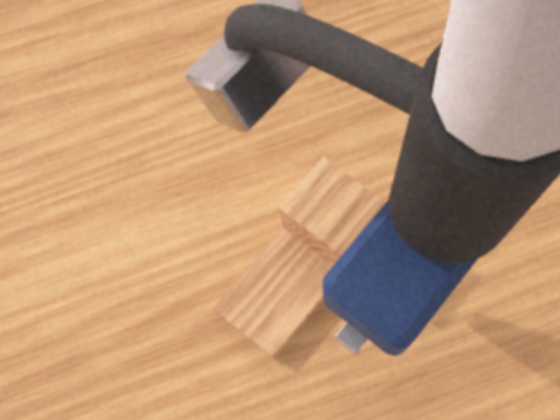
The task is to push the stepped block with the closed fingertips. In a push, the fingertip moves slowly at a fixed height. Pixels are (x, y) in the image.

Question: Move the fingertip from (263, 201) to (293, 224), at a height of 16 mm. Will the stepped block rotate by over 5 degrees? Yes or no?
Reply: No
